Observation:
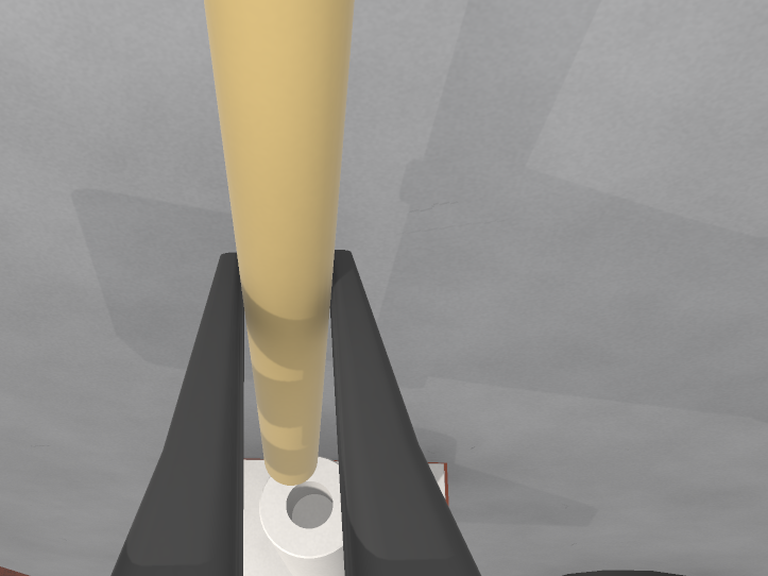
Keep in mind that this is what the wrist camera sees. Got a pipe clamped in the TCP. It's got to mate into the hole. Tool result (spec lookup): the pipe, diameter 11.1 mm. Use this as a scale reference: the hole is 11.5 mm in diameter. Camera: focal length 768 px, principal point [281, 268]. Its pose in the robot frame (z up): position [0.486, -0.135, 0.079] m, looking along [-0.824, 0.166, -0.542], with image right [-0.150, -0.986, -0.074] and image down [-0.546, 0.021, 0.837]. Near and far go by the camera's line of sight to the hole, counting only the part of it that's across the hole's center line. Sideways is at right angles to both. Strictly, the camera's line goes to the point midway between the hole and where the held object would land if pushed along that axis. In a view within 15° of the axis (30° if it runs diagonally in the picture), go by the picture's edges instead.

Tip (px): [290, 458]
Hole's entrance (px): [309, 504]
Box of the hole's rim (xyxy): [286, 481, 332, 528]
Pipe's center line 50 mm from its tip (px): [288, 364]
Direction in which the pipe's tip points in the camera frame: [0.02, 0.50, 0.87]
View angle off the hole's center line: 18 degrees
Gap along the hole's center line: 32.5 mm
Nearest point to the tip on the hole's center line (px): [290, 458]
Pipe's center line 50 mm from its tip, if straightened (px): [245, 347]
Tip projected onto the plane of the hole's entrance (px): [309, 504]

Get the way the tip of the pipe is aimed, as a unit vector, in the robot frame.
[-0.99, 0.14, -0.05]

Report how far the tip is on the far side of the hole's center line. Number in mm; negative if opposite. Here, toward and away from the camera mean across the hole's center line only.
0.0

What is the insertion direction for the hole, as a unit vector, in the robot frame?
[-1.00, 0.00, 0.00]

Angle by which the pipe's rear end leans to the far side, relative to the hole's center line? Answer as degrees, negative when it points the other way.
-6

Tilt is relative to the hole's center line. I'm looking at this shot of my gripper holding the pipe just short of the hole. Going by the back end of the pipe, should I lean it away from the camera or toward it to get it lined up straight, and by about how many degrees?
Away from the camera, 6°

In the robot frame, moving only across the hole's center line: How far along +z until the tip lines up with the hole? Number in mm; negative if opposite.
0.0

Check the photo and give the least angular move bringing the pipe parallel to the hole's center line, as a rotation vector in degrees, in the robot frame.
[0, 3, 8]
